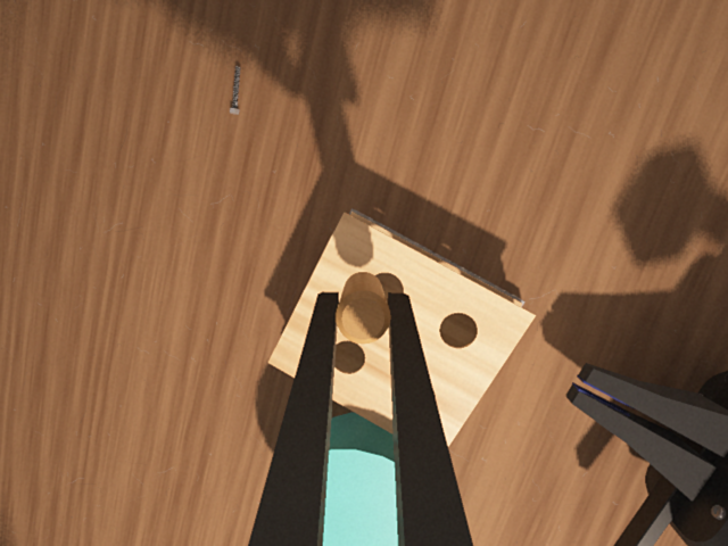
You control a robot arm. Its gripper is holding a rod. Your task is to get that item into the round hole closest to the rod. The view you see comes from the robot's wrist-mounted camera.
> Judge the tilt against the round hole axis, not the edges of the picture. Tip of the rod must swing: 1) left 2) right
2

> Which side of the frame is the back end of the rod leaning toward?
Right

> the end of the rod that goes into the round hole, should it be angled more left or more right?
right

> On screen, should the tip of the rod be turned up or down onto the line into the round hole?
up

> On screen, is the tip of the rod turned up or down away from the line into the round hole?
down

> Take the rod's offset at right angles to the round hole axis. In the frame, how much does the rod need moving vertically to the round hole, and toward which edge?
2.7 mm, toward the bottom edge

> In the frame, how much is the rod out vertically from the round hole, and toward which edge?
2.7 mm, toward the top edge

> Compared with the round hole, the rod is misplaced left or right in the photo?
Left

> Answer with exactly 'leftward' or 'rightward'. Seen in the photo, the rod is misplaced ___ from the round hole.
leftward

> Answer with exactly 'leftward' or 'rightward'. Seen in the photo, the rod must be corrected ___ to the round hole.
rightward
